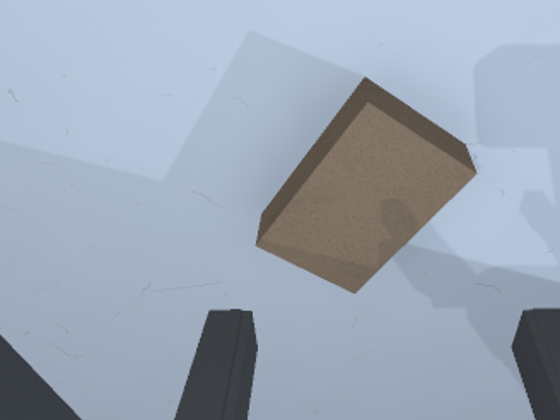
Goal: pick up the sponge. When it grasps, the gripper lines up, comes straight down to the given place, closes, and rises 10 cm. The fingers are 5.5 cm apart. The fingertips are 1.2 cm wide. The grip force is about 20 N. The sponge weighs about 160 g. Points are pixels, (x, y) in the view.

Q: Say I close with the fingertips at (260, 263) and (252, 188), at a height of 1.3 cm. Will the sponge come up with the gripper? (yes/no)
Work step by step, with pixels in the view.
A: Way in: clear.
The fingers overlap it by 1.6 cm from their tips.
They meet a corner or a slope.
That's too steep for friction to hold.
Answer: no
